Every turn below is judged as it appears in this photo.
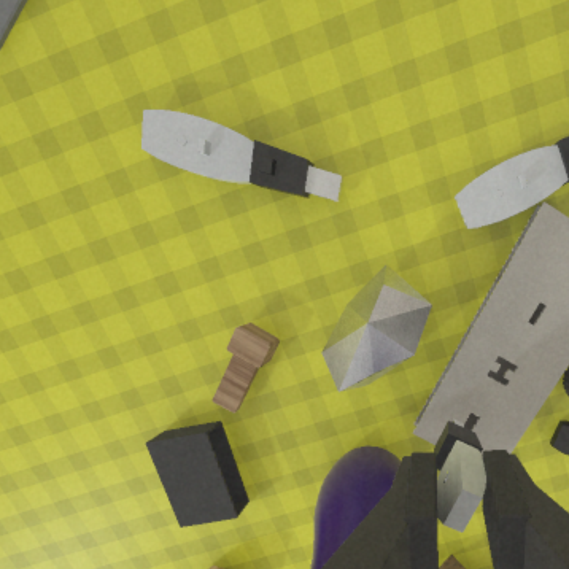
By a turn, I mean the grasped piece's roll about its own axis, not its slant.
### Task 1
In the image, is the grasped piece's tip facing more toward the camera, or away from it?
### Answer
away
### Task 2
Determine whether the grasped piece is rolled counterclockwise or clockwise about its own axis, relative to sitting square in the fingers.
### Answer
clockwise
